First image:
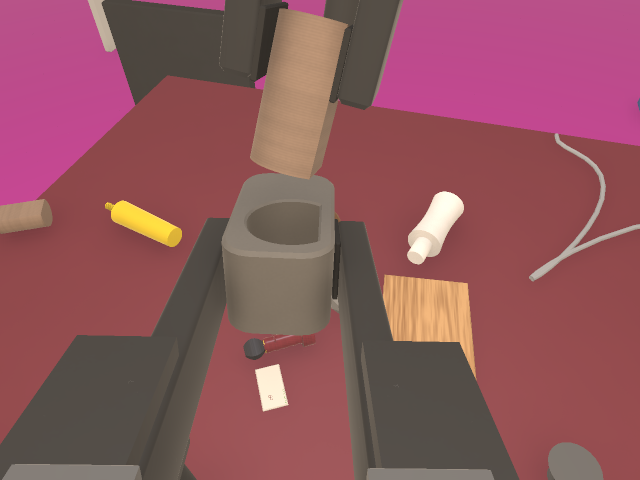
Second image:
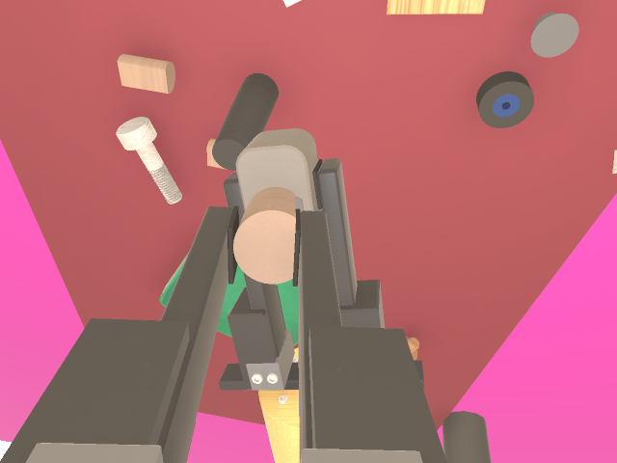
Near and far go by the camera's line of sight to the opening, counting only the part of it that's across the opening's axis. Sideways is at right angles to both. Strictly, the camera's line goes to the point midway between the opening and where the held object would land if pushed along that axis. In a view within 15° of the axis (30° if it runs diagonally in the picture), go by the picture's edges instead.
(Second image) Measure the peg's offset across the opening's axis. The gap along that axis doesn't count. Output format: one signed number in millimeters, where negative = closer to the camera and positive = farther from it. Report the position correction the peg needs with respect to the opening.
7
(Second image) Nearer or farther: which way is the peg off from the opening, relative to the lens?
Nearer
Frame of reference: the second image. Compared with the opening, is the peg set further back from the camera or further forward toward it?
Further forward
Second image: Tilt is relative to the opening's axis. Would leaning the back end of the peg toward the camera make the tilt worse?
Yes
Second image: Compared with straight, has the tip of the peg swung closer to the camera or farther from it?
farther
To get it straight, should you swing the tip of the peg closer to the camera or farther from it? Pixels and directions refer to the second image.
closer
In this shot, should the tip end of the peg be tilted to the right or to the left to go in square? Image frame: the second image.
It should be tilted to the right.
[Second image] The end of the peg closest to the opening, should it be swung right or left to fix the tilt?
It should be swung right.
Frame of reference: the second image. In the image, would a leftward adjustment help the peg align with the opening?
No
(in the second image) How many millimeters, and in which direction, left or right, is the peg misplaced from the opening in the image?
5 mm, left
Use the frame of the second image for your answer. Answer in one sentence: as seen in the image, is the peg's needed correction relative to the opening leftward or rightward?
Its needed correction is rightward.
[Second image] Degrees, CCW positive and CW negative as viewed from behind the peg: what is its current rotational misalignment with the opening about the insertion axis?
-10°
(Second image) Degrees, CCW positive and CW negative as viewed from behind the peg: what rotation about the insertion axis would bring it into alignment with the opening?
10°
